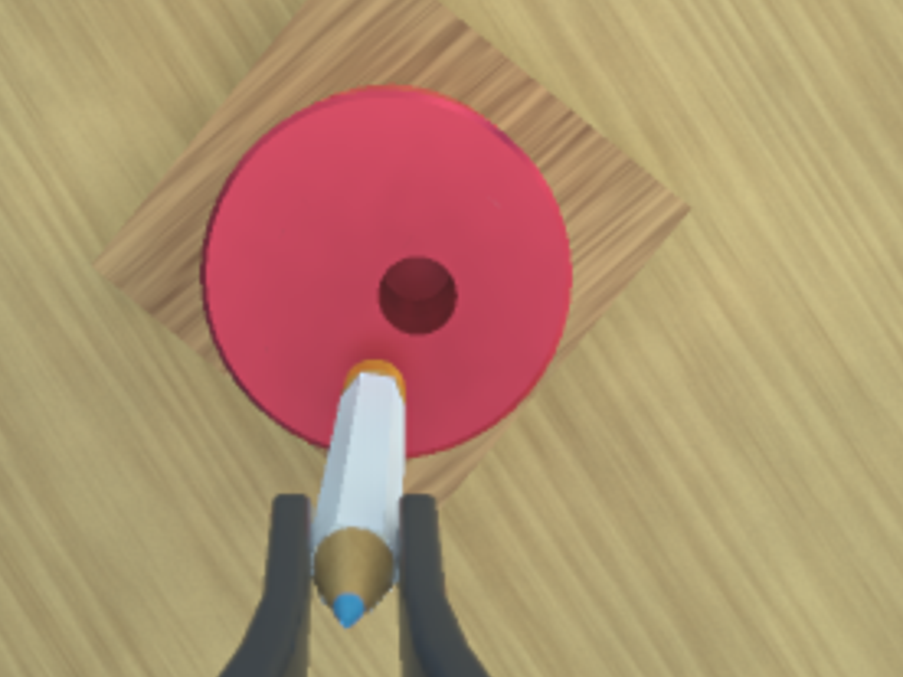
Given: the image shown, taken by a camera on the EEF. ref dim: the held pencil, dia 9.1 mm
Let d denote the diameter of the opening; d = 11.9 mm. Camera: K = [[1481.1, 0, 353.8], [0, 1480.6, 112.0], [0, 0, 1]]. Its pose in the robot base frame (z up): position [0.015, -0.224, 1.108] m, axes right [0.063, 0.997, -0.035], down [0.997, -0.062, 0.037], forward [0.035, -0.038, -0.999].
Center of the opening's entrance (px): x=417, y=295
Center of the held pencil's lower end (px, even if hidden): x=374, y=388
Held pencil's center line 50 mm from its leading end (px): x=363, y=480
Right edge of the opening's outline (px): x=457, y=296
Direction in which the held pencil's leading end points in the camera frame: [0.04, -0.02, 1.00]
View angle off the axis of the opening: 9.2°

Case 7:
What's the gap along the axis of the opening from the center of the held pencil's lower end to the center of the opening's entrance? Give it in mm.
Can't tell exactly when looking along the axis: about 0 to 15 mm. A look from the side would help.
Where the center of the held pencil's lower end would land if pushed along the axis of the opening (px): x=374, y=385

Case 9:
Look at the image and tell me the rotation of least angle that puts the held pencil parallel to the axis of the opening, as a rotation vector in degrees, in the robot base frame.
[0, 1, 0]

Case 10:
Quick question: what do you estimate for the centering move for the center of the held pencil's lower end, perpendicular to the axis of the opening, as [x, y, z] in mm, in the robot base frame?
[-13.1, 7.2, 0.0]

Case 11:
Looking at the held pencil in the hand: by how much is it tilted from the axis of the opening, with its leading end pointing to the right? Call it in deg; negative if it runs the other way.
0.2

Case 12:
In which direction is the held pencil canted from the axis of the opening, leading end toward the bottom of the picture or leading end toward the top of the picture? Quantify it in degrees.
Down, 0.7°

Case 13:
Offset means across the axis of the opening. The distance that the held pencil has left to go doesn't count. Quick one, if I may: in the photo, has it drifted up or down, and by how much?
Down, 14 mm

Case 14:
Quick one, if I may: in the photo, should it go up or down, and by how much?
Up, 14 mm

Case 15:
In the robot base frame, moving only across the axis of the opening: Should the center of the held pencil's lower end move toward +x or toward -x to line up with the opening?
-x

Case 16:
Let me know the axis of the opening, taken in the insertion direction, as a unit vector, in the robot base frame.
[0.00, 0.00, -1.00]
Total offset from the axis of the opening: 15 mm
